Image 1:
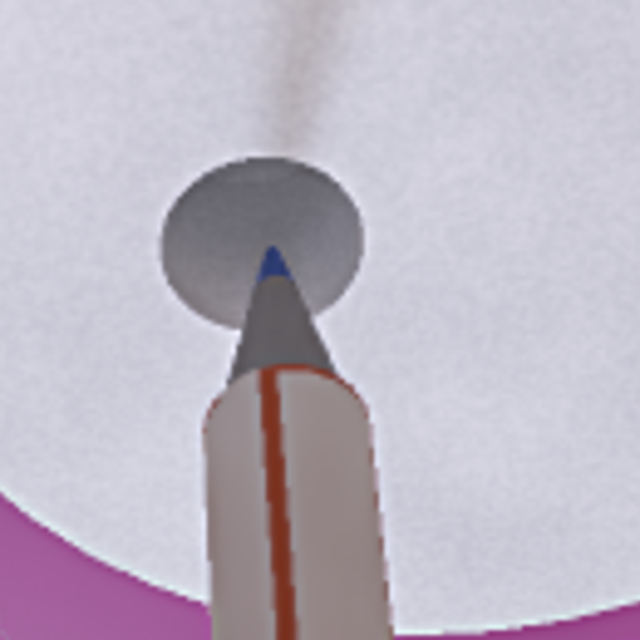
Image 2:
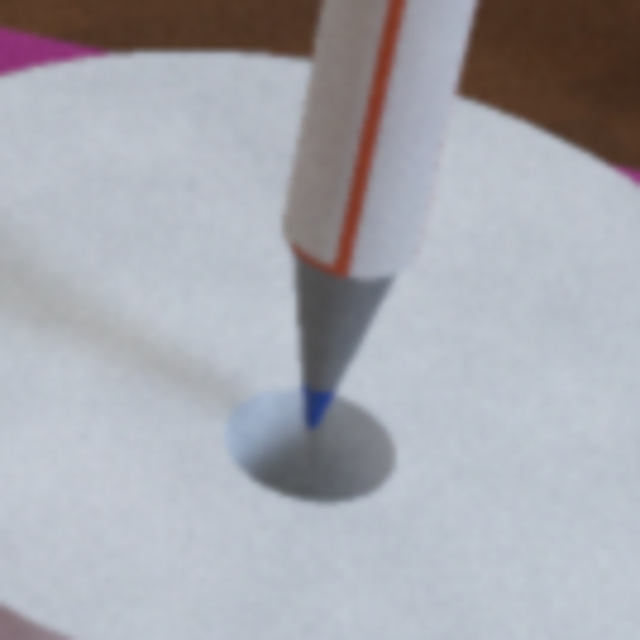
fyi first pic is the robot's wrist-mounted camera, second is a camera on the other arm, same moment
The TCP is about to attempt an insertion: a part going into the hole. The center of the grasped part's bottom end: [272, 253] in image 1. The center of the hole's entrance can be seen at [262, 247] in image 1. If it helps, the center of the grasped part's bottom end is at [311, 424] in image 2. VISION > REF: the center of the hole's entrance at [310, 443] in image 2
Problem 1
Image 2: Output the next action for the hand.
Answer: It's lined up and straight, so slide it straight in.
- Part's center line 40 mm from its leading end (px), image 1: [298, 592]
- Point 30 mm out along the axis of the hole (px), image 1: [280, 490]
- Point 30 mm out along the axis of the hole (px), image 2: [364, 188]
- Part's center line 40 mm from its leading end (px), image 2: [384, 74]
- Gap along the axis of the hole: 1.6 mm
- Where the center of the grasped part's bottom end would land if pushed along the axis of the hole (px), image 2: [308, 437]
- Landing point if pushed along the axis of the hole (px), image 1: [271, 241]
